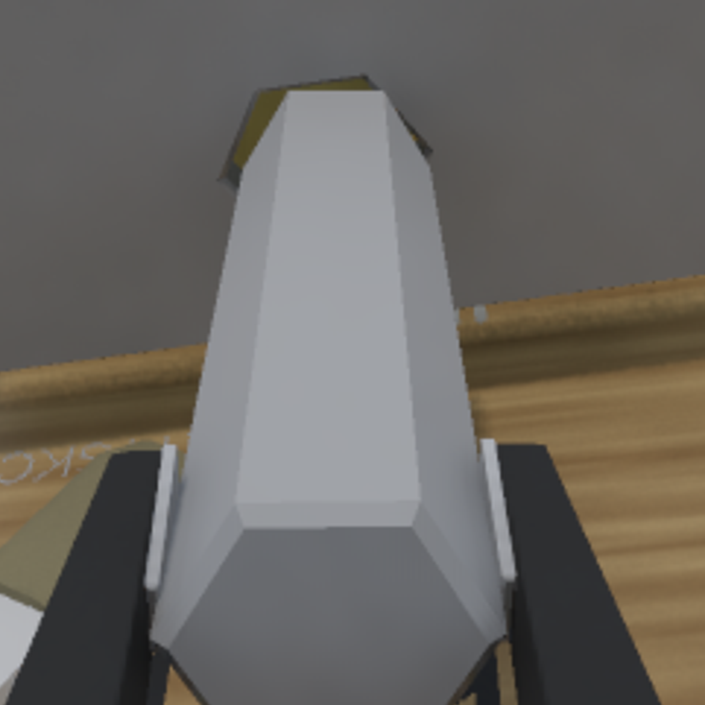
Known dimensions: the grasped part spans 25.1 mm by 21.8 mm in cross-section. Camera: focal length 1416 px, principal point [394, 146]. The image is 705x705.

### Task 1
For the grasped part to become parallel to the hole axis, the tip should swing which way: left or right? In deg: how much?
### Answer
left, 1°
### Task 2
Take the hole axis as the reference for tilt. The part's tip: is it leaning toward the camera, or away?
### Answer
away
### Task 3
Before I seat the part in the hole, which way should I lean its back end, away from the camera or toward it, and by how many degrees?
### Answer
Away from the camera, by 10 degrees.
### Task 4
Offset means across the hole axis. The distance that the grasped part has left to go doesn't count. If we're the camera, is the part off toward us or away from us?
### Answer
toward us
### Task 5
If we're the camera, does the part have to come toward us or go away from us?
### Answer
away from us
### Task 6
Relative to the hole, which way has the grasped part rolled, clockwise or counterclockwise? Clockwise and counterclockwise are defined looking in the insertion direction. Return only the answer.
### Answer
clockwise
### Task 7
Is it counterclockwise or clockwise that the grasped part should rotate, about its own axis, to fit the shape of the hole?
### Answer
counterclockwise
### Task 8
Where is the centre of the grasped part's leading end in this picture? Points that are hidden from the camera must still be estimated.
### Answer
[336, 165]
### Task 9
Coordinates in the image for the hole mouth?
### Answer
[325, 166]
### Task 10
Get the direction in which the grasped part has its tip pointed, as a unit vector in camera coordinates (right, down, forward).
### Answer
[-0.03, -0.33, 0.94]
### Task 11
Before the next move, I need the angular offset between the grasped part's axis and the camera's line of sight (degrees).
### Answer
20°
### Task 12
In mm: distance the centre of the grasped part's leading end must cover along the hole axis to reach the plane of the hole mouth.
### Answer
3.3 mm
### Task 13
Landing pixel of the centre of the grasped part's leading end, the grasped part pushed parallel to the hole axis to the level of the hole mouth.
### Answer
[336, 153]
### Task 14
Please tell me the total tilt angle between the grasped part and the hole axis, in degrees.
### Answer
10°
